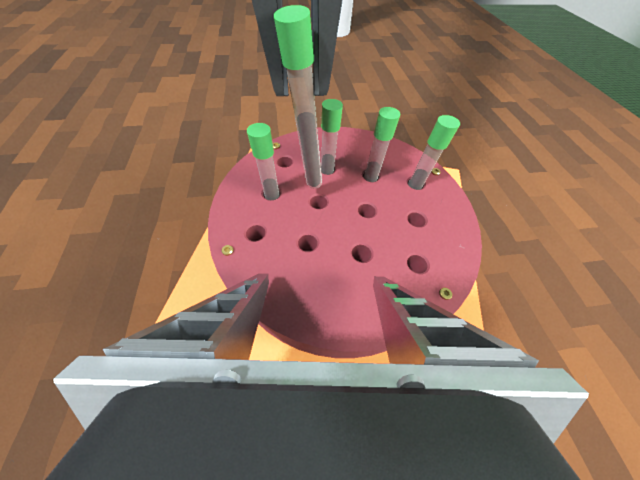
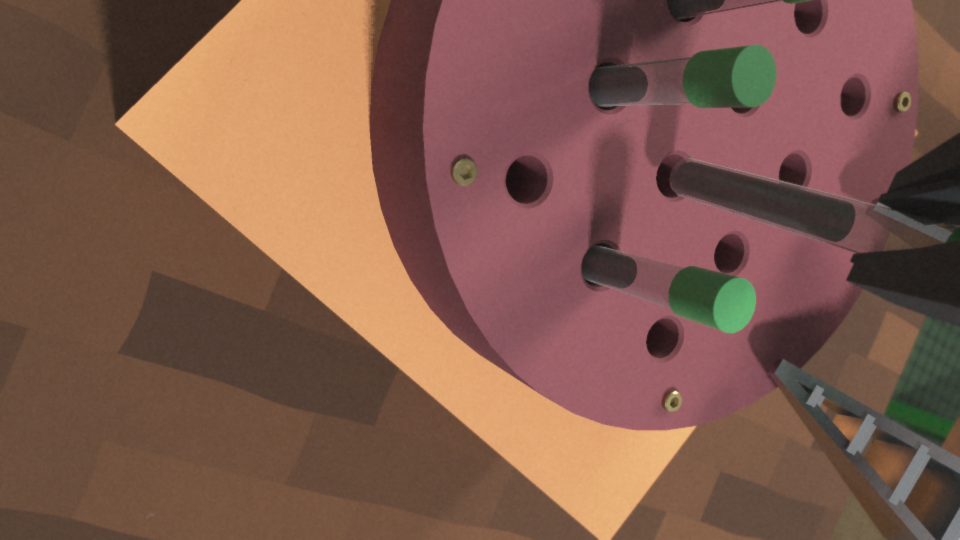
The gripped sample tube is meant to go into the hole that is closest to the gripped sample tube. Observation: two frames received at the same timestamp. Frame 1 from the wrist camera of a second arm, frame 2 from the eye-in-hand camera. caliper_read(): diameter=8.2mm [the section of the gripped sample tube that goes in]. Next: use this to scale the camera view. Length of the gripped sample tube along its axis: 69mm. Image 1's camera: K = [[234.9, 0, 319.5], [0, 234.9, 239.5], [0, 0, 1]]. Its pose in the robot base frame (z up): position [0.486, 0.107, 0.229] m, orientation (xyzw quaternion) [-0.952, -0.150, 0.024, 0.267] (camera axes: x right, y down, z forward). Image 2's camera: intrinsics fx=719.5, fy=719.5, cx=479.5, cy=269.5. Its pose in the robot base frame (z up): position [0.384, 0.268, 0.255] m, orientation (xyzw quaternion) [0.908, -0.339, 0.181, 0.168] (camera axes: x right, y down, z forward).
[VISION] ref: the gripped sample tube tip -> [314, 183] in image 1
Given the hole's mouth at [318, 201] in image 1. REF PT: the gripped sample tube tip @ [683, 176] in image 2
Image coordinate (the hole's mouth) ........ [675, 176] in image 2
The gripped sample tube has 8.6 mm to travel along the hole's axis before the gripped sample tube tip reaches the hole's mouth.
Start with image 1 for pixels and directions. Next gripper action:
Tilt the gripped sample tube's rear end 6 degrees to the right and 5 degrees away from the viewer, pivoting on its tip. Shift the gripped sample tube 2.6 mm to the right and 5.0 mm toward the viewer. Then guide it straight in.
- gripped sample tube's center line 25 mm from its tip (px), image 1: [309, 145]
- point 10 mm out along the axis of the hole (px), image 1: [319, 188]
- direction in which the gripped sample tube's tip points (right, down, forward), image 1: [0.07, 0.45, 0.89]
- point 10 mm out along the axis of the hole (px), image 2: [707, 179]
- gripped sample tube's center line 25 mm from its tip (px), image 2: [777, 203]
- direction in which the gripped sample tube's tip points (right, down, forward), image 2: [-0.45, -0.31, 0.84]
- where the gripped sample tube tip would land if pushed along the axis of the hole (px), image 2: [656, 173]
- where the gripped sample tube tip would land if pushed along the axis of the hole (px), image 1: [314, 194]
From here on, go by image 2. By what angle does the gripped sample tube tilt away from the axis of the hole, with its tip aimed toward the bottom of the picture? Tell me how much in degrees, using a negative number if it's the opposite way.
-7
